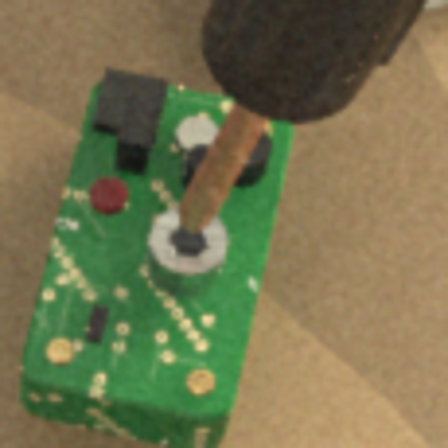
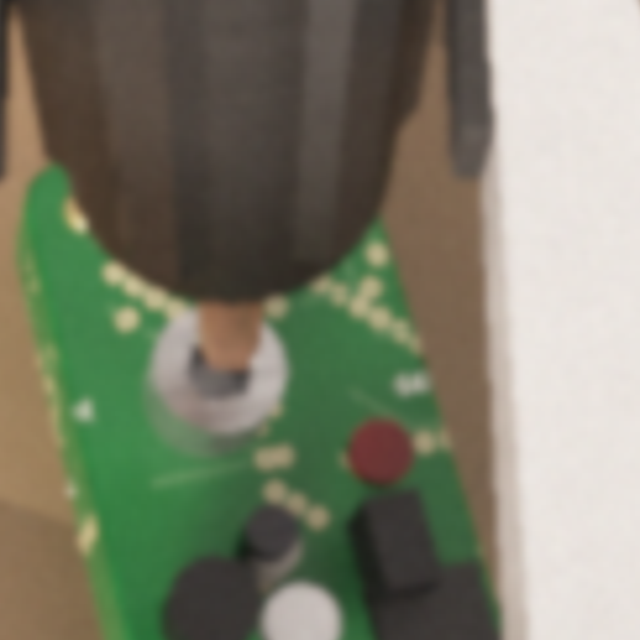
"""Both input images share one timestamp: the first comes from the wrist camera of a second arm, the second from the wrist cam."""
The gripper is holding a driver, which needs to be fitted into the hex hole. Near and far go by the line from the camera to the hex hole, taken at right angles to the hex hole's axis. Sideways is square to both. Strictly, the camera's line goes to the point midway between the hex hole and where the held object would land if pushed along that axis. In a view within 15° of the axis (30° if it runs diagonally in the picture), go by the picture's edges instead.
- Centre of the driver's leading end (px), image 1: [193, 218]
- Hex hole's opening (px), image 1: [188, 240]
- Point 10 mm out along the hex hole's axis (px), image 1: [196, 204]
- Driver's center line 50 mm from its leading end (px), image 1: [298, 23]
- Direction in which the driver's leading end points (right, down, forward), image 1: [-0.15, 0.34, 0.93]
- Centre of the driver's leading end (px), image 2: [230, 344]
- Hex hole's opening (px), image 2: [219, 367]
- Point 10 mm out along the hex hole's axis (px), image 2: [237, 328]
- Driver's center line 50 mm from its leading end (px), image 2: [229, 118]
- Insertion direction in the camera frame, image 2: [-0.18, 0.46, 0.87]
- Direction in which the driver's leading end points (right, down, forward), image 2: [-0.02, 0.43, 0.90]
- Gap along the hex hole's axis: 0.0060 m
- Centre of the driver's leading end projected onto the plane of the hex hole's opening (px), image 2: [219, 368]
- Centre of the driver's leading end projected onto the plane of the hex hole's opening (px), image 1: [188, 240]

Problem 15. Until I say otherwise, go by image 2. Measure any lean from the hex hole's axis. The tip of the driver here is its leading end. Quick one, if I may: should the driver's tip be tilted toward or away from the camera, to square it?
Toward

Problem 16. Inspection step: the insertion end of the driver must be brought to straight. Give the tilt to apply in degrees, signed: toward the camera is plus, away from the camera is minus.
6°

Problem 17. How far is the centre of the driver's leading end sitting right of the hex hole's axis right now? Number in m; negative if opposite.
0.0000

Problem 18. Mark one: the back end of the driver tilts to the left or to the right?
left

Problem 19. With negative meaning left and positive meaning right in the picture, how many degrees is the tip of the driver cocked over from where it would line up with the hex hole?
7°

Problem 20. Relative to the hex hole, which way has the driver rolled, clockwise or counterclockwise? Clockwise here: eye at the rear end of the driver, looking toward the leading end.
Clockwise

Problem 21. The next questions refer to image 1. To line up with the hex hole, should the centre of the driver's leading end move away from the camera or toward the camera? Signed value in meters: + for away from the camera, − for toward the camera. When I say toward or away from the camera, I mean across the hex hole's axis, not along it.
0.0000
